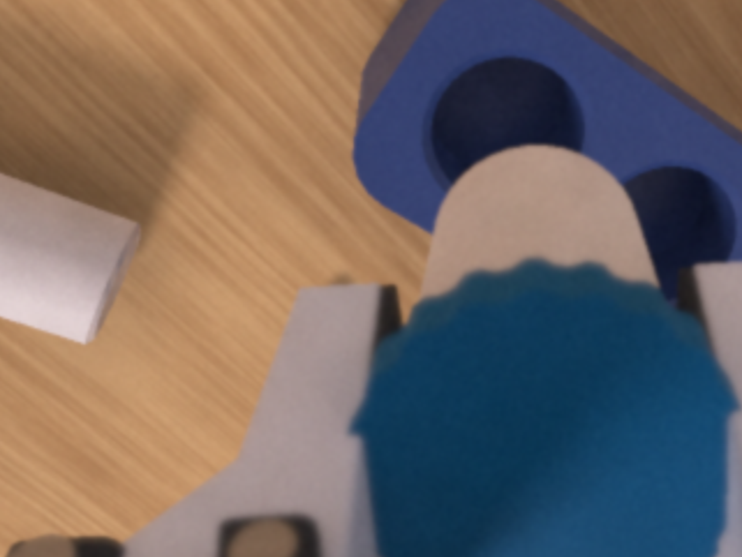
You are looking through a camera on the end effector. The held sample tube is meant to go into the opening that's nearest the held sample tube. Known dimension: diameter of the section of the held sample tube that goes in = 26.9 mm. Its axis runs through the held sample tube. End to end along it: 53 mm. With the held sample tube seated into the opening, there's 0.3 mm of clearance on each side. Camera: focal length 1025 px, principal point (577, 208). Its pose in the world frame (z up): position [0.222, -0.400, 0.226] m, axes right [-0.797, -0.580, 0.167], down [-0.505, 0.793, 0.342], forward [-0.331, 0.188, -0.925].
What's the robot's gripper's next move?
Swing the held sample tube's rear end 6° right and 3° to the far side, pivoting on its tip. Move the held sample tube 1.7 mm right. Then slide it straight in.

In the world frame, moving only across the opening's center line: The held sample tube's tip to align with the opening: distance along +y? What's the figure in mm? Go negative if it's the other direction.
-1.1

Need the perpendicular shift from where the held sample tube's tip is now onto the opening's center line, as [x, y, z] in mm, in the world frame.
[-1.3, -1.1, 0.0]

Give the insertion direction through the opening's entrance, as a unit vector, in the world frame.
[0.00, 0.00, -1.00]
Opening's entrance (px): (509, 135)
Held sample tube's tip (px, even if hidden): (537, 241)
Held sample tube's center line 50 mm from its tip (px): (547, 453)
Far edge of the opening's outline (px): (534, 203)
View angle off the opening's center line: 17°
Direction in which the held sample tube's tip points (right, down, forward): [-0.06, -0.33, 0.94]
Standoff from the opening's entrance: 49.7 mm
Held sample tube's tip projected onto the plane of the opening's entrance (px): (500, 136)
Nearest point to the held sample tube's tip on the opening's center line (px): (549, 240)
